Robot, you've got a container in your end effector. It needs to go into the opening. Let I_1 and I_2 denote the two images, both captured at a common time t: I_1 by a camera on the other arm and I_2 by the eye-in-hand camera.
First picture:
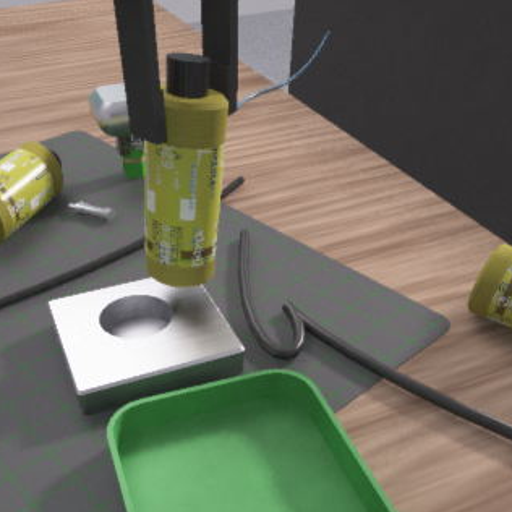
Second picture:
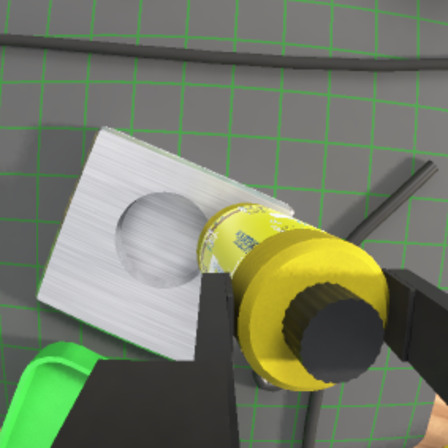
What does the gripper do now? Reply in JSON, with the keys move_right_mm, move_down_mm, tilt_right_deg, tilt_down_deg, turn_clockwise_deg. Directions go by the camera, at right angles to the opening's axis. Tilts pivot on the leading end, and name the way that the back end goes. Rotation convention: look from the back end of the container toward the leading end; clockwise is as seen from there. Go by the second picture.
{"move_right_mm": -30.9, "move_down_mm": -1.4, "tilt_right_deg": -9, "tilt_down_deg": 0, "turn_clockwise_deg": 0}
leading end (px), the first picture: [179, 273]
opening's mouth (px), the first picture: [135, 315]
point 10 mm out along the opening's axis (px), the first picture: [132, 298]
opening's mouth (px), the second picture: [163, 241]
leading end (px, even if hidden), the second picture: [244, 250]
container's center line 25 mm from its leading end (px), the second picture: [261, 265]
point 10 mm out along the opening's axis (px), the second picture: [160, 245]
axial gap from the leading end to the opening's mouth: 11 mm
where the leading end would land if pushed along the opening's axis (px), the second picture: [242, 244]
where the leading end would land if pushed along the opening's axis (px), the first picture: [181, 292]
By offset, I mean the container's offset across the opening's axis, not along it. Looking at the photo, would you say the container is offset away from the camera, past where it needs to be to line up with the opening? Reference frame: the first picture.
Yes
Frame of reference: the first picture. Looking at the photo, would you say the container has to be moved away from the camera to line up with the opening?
No
